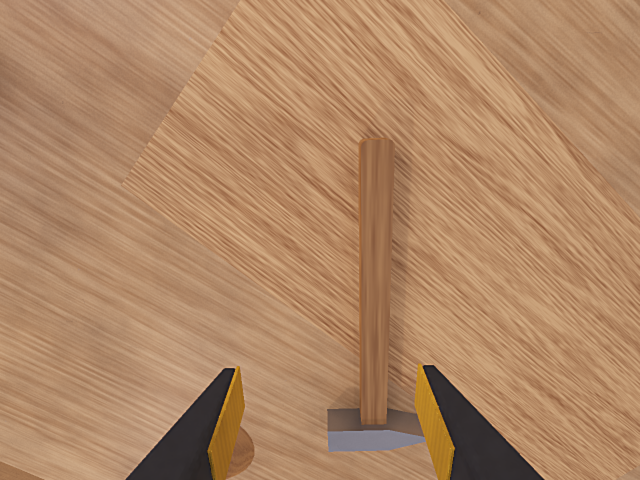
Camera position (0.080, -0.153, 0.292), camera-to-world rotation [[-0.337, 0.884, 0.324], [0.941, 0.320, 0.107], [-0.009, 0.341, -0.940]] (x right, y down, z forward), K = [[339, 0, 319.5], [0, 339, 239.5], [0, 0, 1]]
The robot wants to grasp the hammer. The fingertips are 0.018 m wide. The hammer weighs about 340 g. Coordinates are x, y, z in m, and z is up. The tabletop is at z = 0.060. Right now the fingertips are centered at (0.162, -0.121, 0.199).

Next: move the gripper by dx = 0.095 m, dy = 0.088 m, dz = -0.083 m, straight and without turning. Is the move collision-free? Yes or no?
Yes

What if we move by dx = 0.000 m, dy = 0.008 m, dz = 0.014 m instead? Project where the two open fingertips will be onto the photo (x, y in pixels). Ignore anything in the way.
(257, 426) and (450, 424)

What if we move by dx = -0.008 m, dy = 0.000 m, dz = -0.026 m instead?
(261, 324) and (408, 322)
